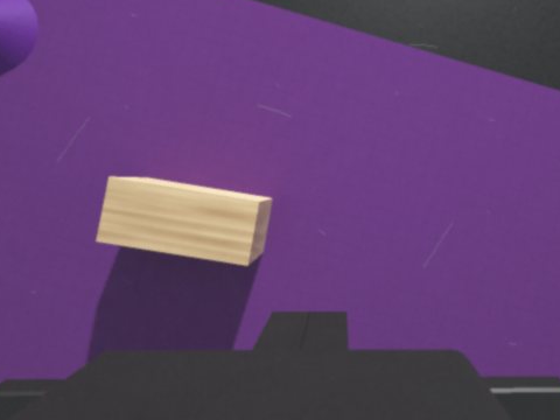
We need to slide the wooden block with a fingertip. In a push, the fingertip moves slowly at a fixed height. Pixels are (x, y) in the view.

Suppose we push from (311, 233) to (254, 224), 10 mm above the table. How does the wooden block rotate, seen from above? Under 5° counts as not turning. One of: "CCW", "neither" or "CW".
neither
